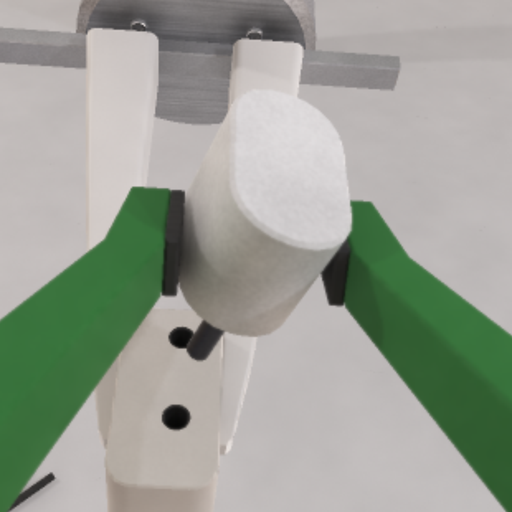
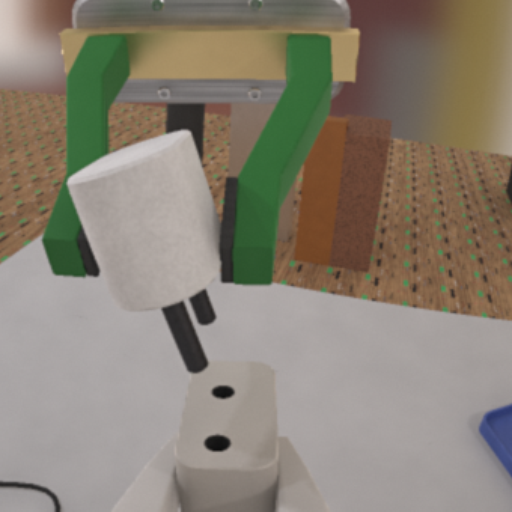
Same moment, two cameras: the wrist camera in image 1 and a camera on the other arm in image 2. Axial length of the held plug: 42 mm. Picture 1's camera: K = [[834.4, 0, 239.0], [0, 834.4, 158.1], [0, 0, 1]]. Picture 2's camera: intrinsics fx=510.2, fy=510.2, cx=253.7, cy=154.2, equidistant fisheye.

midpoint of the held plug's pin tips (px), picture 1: [199, 310]
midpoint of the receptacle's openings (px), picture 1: [179, 375]
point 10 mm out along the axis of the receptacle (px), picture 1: [180, 347]
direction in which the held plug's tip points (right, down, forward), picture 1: [-0.38, 0.68, 0.62]
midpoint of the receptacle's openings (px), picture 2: [220, 416]
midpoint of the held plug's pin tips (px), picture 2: [203, 343]
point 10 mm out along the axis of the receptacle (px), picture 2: [219, 381]
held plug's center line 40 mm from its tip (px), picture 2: [135, 161]
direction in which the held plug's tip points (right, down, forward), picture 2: [0.29, 0.94, 0.16]
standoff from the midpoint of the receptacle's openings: 21 mm
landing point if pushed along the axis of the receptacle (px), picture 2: [206, 418]
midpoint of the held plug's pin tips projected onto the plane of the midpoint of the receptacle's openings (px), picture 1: [194, 371]
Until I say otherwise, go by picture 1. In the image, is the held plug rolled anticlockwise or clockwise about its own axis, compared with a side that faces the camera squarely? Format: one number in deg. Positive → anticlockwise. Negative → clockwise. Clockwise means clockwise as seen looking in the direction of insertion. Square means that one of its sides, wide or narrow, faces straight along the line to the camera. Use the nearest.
+22.5
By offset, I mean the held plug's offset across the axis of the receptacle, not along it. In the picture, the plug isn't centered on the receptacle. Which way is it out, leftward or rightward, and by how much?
Rightward, 3 mm
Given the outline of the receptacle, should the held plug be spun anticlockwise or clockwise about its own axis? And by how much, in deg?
0.0°
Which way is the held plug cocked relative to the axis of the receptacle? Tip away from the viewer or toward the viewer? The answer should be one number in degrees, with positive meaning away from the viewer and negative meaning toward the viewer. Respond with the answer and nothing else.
+0.1
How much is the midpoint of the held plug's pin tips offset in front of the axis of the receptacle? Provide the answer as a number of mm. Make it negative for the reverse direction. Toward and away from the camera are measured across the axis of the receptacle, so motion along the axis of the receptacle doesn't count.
-1
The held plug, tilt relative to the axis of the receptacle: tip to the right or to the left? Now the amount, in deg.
left, 17.8°
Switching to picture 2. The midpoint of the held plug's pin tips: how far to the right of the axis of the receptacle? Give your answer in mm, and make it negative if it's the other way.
-3
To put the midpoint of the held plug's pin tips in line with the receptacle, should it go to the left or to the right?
right
